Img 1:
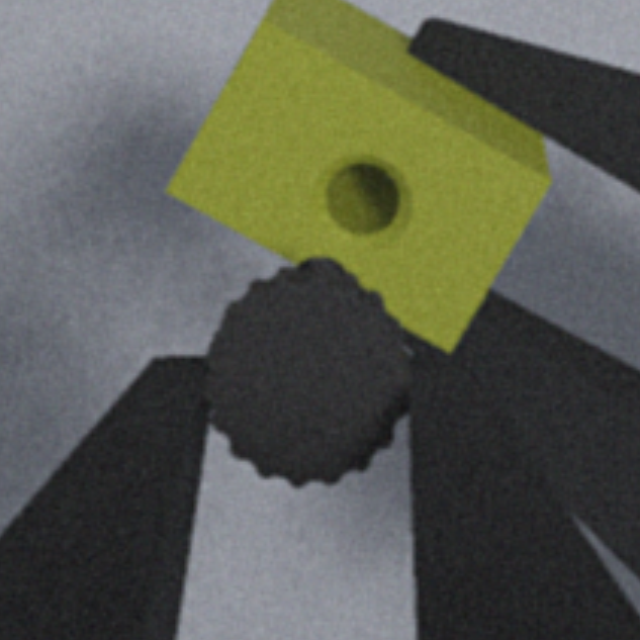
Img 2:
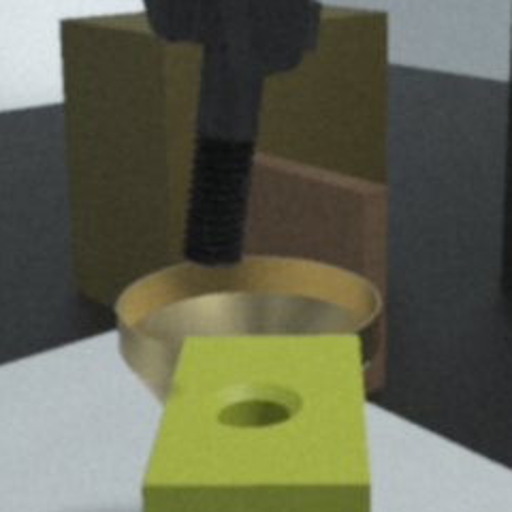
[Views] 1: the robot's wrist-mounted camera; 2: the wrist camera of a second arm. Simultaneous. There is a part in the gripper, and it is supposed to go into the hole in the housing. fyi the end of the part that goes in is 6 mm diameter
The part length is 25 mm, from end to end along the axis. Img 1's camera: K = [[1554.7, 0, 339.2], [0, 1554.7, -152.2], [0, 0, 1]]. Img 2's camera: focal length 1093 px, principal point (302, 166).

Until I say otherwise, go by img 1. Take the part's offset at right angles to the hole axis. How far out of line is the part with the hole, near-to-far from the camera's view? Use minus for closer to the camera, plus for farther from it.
+3.0 mm
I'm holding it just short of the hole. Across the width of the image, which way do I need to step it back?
To the right.
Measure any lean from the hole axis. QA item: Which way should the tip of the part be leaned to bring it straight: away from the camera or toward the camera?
The tip should be leaned 8° toward the camera.
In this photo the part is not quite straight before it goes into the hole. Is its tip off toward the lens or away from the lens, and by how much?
Away from the lens, 8°
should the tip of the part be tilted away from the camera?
no
